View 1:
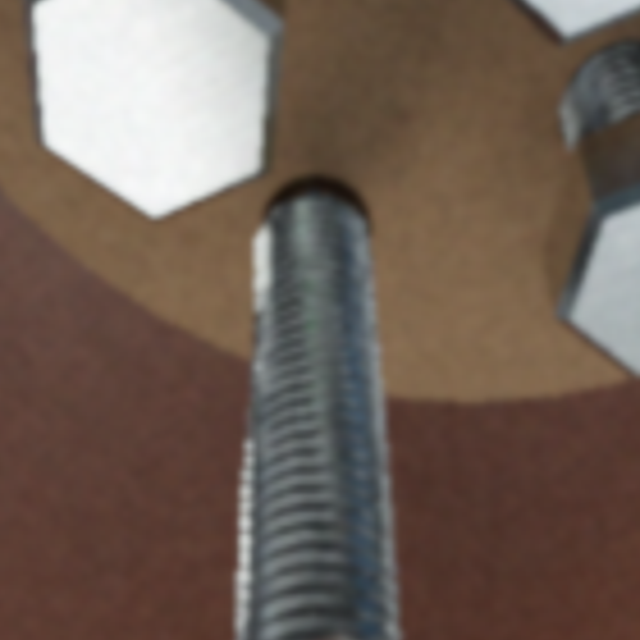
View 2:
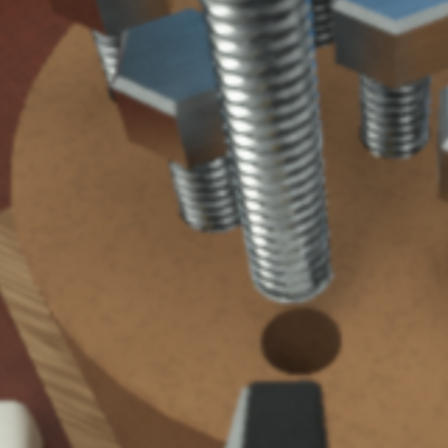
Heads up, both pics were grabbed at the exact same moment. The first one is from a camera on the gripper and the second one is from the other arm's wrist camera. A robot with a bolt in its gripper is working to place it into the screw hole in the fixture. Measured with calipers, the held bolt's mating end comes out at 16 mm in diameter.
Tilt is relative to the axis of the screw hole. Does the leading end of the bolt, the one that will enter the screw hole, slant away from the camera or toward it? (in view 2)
toward

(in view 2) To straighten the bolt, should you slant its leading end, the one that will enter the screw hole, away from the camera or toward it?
away

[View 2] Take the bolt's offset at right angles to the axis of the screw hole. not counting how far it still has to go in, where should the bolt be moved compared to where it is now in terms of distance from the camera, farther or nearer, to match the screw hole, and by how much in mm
nearer, 5.9 mm

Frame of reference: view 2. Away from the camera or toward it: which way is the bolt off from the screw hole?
away

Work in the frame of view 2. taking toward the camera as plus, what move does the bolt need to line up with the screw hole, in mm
+5.9 mm
